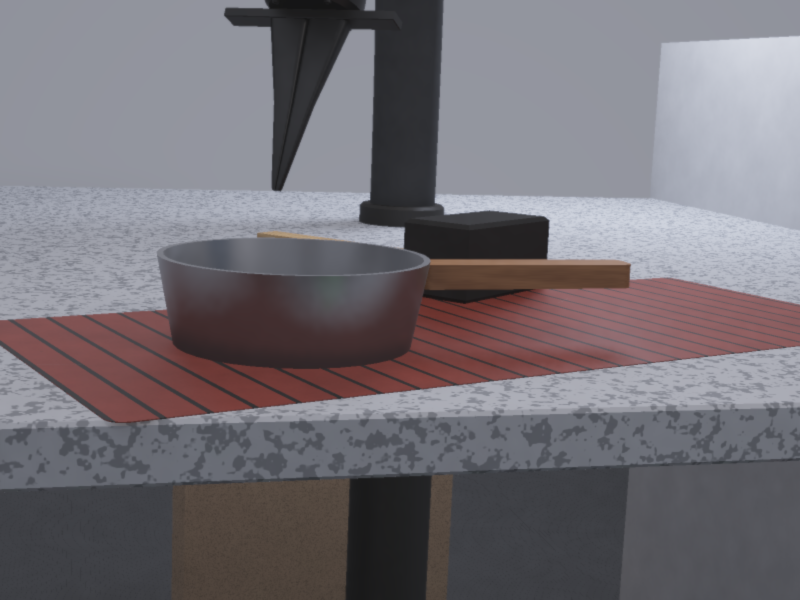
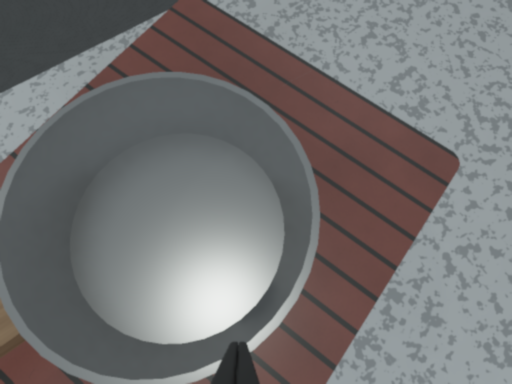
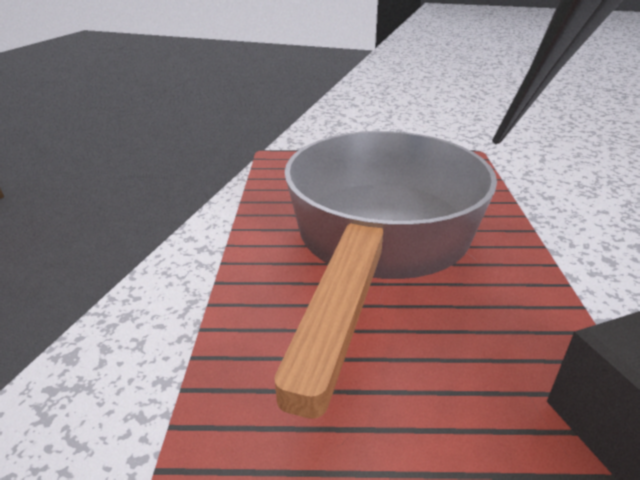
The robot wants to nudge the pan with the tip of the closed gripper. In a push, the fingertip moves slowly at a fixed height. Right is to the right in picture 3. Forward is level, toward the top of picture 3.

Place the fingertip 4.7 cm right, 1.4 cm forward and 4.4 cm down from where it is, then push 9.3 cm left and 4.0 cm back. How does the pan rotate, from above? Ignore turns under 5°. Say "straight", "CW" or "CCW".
CW
